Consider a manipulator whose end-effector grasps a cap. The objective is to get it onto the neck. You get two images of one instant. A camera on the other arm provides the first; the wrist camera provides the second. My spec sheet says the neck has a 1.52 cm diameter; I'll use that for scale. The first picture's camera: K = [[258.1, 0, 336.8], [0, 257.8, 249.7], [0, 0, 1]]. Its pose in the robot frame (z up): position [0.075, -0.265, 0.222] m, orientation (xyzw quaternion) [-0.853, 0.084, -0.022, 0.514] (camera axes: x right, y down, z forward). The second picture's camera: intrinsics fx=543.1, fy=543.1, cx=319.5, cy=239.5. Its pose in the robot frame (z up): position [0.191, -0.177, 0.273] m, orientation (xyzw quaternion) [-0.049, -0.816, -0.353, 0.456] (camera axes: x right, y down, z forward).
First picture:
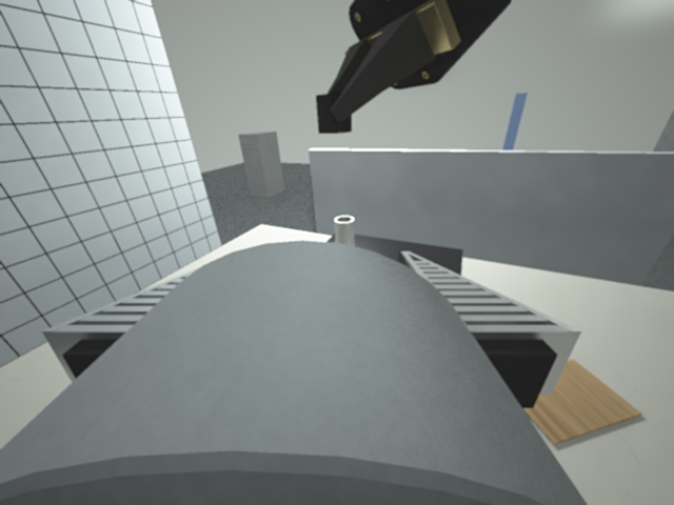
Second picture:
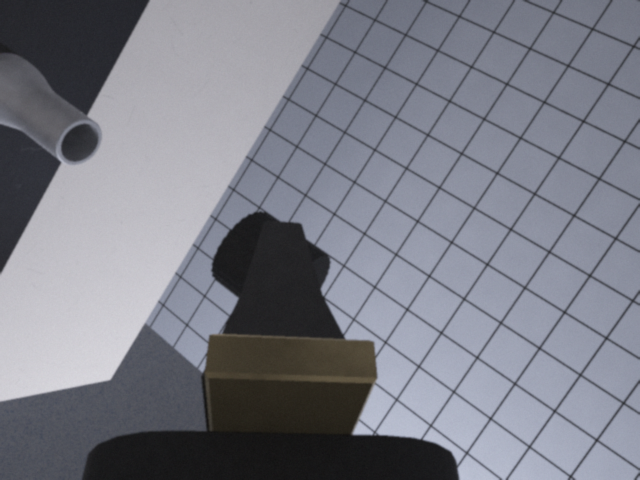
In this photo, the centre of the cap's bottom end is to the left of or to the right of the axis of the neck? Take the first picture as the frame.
Left
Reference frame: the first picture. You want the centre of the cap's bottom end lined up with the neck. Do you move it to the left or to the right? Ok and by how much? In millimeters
3.7 mm right
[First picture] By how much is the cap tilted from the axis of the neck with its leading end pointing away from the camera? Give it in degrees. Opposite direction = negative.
0
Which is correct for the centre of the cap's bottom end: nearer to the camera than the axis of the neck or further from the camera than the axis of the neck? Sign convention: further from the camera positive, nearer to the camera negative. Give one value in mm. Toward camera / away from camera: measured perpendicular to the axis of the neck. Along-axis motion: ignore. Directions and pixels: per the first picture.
-1.4
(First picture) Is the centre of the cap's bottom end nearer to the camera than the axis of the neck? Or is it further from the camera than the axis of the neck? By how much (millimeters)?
1.4 mm nearer
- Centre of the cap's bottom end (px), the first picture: [335, 132]
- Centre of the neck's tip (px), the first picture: [344, 219]
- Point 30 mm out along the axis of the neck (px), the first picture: [342, 179]
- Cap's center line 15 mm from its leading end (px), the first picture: [333, 105]
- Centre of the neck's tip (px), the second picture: [80, 143]
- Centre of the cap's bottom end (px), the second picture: [241, 246]
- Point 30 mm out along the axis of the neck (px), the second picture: [149, 194]
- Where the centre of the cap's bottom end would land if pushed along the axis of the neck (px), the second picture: [91, 137]
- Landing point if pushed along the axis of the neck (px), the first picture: [339, 220]
